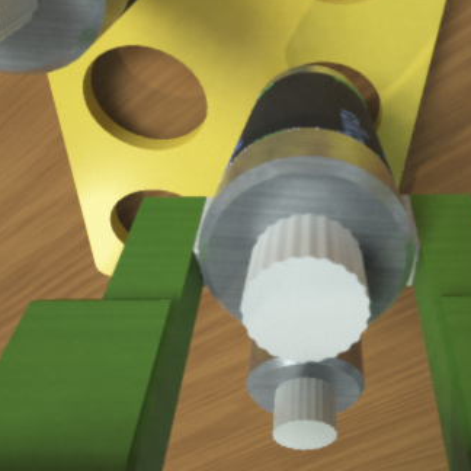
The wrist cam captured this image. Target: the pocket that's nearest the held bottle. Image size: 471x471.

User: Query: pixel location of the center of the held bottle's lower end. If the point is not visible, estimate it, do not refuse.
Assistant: [310, 120]
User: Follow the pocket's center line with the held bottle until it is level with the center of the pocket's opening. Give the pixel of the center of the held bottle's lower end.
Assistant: [310, 102]
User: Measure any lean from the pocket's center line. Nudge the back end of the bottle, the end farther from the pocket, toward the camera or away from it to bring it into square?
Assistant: Away from it
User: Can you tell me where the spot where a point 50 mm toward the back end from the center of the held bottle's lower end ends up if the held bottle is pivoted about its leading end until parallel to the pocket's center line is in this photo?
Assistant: [308, 230]
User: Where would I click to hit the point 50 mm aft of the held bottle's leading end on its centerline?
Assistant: [308, 186]
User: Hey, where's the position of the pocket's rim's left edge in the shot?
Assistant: [263, 115]
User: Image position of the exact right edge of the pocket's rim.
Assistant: [382, 115]
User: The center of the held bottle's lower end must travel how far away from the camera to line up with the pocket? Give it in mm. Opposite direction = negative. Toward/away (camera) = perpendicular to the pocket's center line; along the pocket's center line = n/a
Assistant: +5.4
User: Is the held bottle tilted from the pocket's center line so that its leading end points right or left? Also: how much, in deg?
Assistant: 0°
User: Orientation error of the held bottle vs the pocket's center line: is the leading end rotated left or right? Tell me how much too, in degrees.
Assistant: 0°
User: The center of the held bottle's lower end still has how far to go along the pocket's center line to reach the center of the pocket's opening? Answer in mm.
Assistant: 11.3 mm
